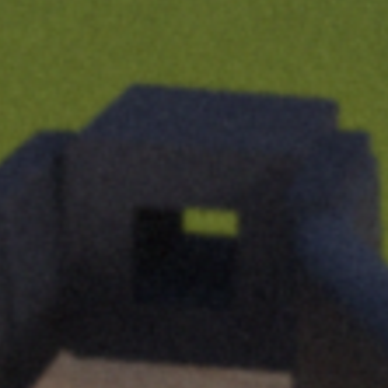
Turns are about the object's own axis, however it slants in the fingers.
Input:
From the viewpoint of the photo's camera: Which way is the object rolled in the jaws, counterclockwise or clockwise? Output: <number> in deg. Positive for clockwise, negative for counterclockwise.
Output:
+4.6
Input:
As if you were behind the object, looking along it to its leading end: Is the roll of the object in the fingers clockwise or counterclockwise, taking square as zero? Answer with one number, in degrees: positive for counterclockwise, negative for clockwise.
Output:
-4.6
